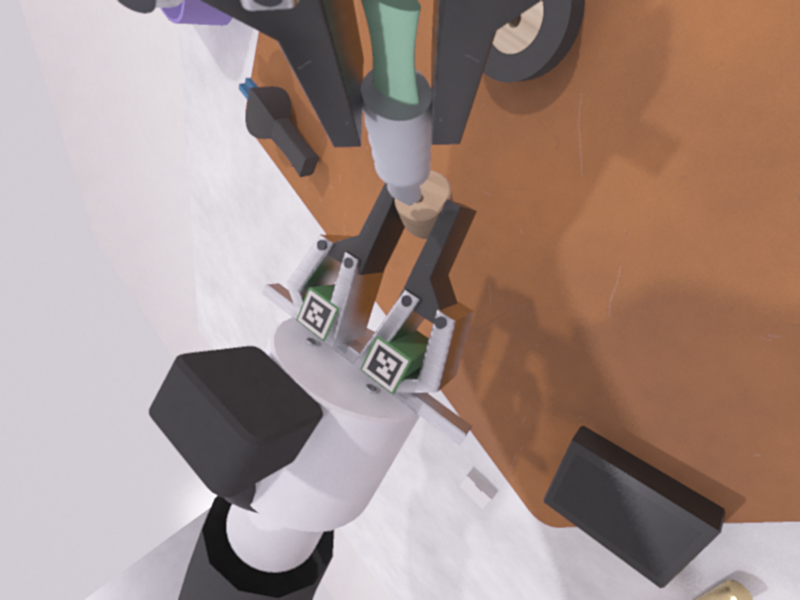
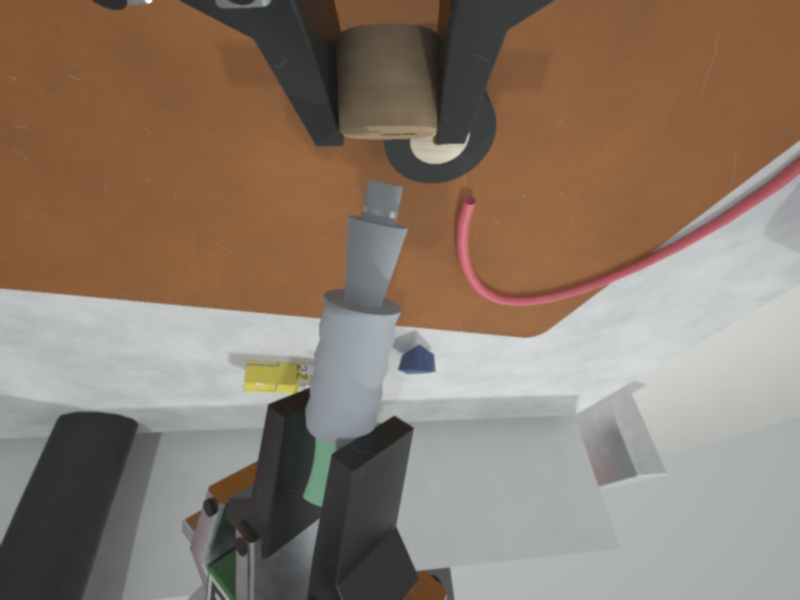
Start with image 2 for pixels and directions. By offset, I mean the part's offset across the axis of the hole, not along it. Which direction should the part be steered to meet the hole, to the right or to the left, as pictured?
It should be steered to the right.
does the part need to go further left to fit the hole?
no
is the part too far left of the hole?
yes
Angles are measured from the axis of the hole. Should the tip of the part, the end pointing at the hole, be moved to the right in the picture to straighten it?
No
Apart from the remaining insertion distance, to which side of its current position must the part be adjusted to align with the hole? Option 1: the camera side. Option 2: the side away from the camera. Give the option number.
2
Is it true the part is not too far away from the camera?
Yes
